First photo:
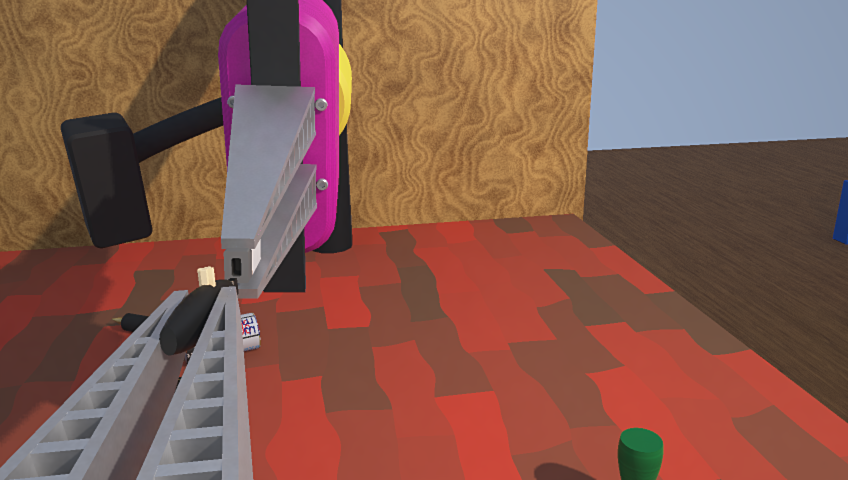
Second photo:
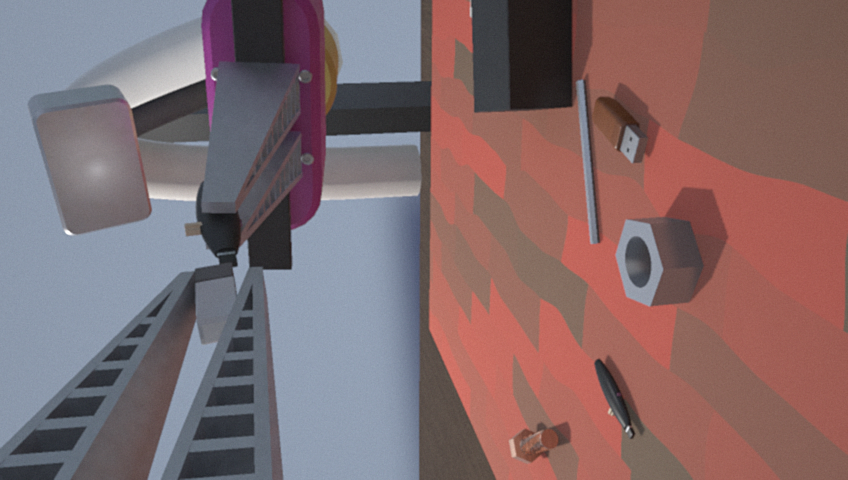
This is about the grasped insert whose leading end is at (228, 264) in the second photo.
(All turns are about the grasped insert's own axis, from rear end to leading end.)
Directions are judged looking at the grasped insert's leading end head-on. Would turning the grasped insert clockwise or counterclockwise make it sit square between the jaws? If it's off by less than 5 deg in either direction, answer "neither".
neither
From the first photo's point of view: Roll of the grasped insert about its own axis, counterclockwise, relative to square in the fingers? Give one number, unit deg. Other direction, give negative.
0
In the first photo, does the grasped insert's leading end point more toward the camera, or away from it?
Away
